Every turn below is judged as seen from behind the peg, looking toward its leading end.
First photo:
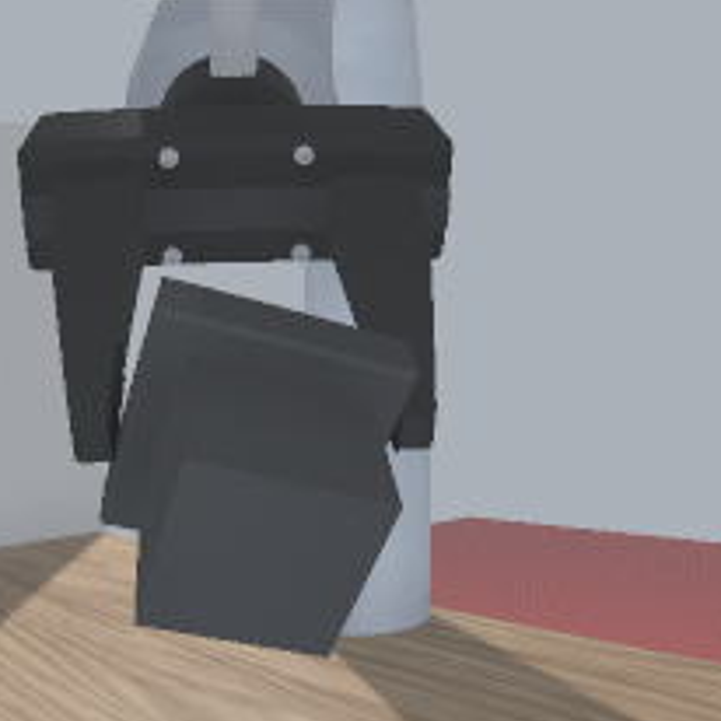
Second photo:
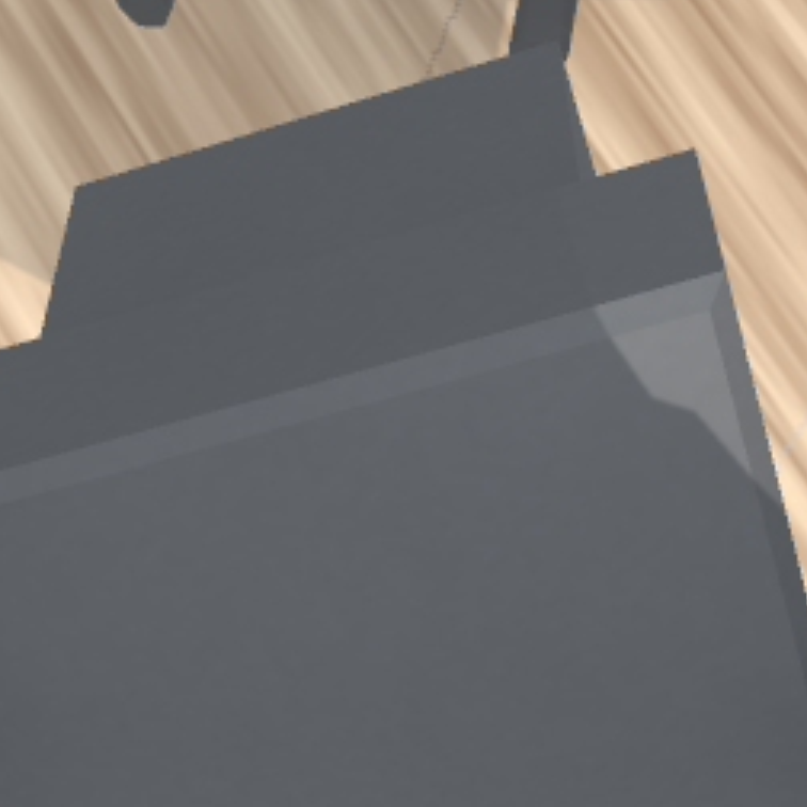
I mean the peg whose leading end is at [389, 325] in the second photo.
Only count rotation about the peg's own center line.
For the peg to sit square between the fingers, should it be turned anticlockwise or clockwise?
clockwise

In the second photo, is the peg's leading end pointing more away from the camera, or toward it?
away

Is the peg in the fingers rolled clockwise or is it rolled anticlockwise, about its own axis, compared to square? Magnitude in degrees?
anticlockwise, 18°
